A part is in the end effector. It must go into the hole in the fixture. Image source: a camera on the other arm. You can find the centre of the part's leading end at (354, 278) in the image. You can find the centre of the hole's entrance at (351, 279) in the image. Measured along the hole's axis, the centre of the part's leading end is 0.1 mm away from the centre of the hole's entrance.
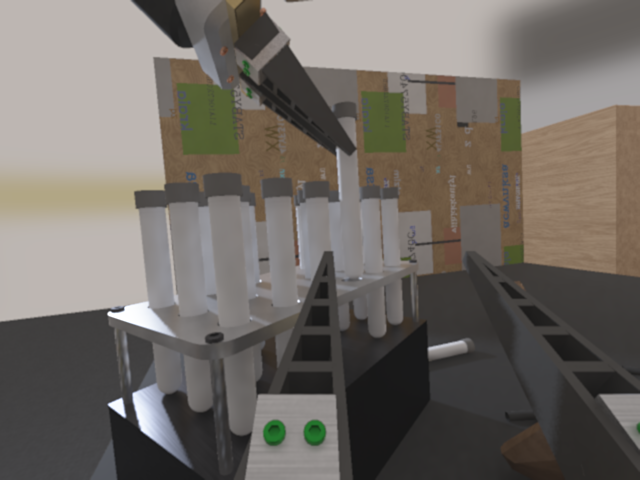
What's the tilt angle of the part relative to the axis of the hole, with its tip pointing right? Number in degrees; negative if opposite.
0
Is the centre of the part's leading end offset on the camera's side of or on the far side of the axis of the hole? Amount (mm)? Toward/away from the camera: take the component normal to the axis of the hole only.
Unclear from this view: probably between 5.0 mm to the camera's side and 9.0 mm to the far side. A closer look or another angle would help.
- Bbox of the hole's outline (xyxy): [341, 277, 361, 281]
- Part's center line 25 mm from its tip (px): (352, 240)
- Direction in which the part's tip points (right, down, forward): [0.07, 1.00, 0.07]
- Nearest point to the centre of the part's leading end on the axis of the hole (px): (351, 279)
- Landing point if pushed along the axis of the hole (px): (354, 279)
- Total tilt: 0°
